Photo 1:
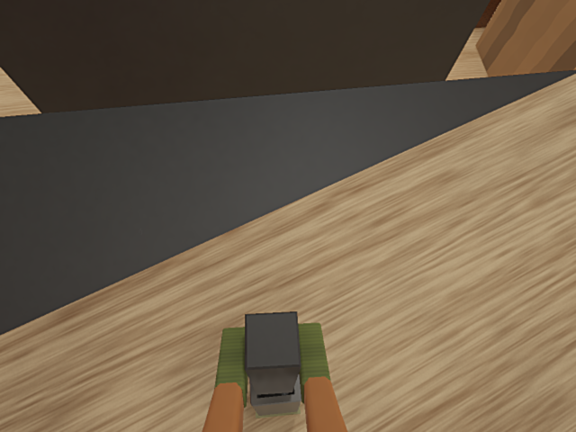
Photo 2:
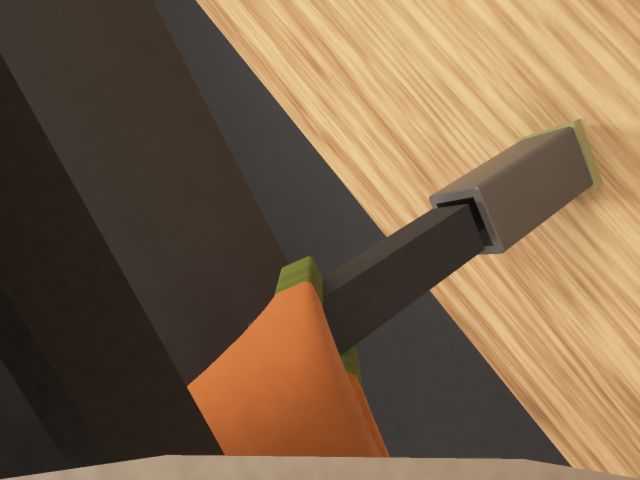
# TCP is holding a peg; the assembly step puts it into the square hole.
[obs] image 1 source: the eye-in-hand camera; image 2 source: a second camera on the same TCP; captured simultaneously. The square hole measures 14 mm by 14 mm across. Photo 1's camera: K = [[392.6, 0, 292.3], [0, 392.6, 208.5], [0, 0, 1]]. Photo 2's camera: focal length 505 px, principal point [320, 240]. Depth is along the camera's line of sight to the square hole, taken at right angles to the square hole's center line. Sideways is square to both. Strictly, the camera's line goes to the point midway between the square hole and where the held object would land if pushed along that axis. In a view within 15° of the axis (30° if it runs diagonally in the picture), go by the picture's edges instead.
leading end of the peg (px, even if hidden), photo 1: [274, 374]
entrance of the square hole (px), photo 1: [274, 376]
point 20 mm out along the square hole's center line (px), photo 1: [273, 366]
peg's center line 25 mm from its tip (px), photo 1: [273, 364]
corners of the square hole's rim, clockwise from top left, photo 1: [255, 358], [291, 354], [294, 394], [256, 398]
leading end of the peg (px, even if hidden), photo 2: [459, 227]
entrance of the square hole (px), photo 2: [463, 224]
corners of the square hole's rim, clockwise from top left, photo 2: [436, 203], [473, 196], [493, 245], [455, 248]
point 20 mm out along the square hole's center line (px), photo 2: [412, 259]
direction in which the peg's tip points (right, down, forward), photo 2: [0.76, -0.44, 0.48]
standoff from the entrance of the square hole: 1.8 mm
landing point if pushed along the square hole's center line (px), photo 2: [463, 224]
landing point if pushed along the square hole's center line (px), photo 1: [274, 375]
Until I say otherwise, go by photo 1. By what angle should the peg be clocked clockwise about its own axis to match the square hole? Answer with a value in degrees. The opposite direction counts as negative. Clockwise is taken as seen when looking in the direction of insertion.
-2.0
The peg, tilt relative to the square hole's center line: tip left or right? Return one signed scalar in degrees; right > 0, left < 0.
-0.9
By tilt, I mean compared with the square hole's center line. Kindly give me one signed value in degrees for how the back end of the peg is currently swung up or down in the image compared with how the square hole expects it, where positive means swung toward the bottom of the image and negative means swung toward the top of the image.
+1.7°
